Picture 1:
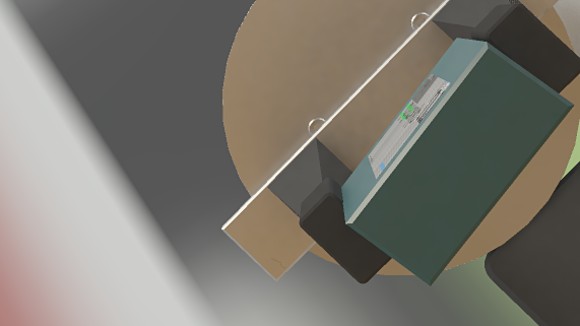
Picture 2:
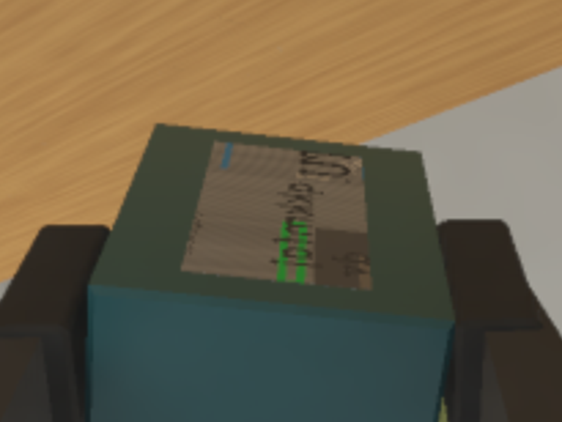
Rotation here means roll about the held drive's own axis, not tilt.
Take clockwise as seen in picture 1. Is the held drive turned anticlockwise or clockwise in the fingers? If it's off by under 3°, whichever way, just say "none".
anticlockwise

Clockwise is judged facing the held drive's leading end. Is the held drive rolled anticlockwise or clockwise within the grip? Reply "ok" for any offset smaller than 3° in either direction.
anticlockwise

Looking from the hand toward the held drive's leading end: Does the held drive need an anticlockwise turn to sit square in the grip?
yes

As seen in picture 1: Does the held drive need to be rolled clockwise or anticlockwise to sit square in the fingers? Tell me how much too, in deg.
clockwise, 7°

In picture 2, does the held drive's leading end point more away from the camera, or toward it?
away
